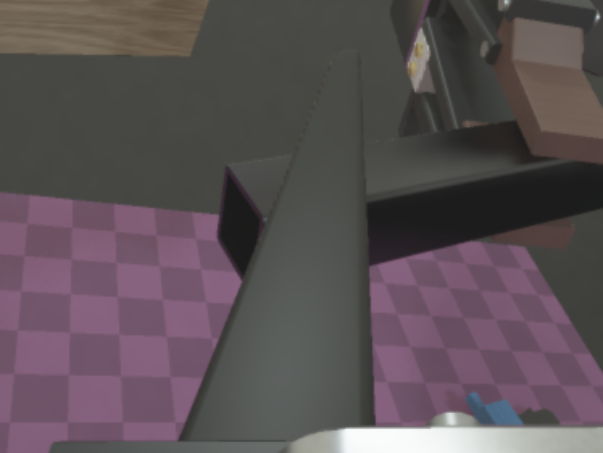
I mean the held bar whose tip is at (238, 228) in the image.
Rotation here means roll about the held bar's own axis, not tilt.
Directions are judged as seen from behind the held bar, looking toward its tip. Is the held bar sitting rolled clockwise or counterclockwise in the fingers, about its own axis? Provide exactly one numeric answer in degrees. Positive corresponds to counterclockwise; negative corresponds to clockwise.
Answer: -7.9
